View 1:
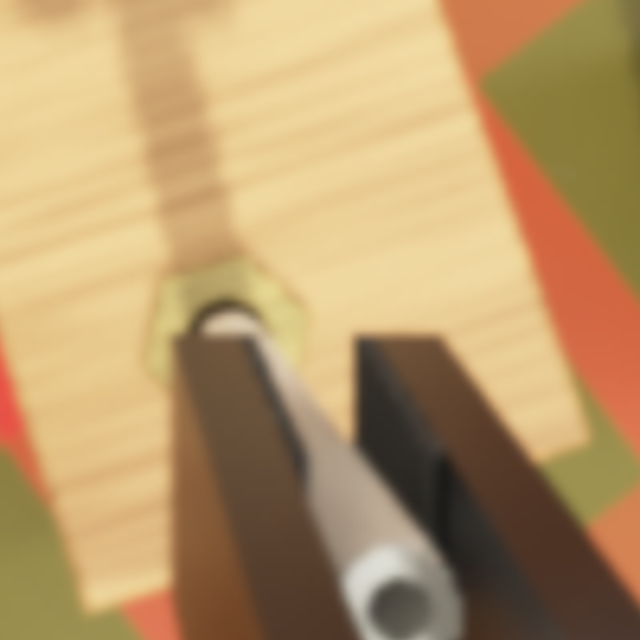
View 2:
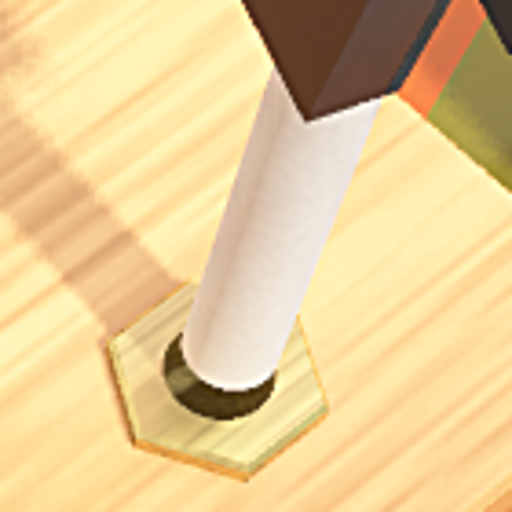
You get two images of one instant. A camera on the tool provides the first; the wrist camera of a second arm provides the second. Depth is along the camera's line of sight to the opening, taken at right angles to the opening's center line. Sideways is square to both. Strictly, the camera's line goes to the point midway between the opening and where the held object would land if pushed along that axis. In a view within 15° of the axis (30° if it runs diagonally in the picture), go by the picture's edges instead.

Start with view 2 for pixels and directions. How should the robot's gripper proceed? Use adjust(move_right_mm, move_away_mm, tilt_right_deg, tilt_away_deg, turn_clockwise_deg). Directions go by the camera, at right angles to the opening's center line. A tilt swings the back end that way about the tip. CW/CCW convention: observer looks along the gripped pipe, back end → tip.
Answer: adjust(-0.2, 0.2, 0, 0, 0)
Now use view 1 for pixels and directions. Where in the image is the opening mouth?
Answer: (228, 343)
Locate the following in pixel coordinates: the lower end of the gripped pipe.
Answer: (232, 353)
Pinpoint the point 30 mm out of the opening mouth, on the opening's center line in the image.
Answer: (277, 418)
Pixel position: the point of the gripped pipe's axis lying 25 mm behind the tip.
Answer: (274, 417)
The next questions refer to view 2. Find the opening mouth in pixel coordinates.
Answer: (219, 371)
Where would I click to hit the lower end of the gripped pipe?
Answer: (230, 347)
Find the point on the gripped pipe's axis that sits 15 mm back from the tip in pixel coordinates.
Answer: (280, 211)
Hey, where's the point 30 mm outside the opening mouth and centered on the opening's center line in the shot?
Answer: (323, 84)
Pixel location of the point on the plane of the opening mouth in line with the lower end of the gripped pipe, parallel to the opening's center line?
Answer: (220, 374)
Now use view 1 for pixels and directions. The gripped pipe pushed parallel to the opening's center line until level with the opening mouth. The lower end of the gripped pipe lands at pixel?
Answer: (228, 346)
